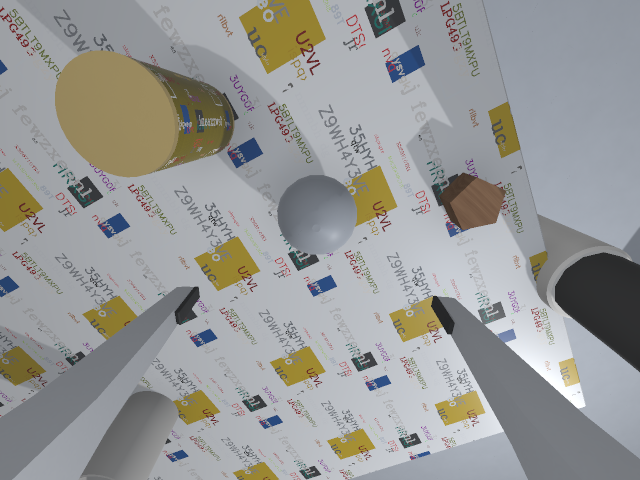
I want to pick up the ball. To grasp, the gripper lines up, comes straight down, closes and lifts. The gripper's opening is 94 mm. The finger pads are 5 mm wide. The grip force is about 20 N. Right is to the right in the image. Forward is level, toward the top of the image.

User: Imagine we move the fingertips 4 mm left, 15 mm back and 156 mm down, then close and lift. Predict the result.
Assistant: It's held firmly, and lifts cleanly.

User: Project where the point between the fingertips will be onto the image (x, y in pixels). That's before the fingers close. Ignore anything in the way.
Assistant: (315, 217)

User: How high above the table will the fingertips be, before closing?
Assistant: 43 mm
